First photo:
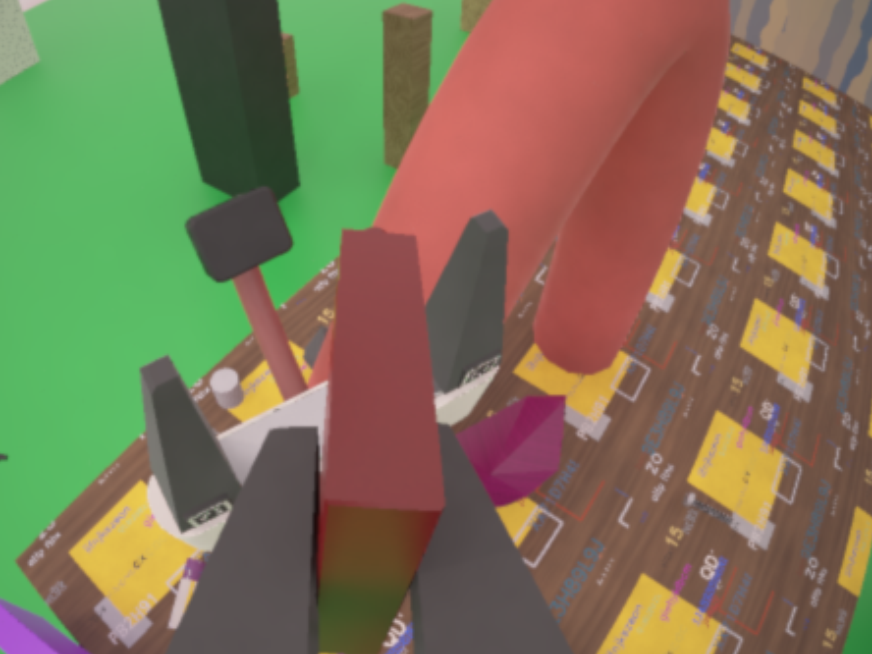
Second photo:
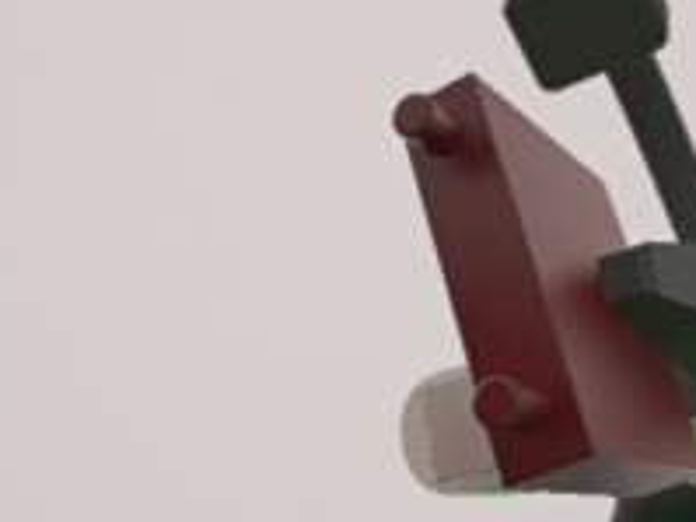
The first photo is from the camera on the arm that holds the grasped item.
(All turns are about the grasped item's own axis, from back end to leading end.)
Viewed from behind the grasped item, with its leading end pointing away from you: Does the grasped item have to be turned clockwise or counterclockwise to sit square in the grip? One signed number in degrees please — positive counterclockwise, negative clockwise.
7
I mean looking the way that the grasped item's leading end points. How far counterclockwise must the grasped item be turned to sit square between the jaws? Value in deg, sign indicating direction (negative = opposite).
7
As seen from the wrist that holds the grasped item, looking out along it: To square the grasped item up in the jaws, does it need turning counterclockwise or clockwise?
counterclockwise
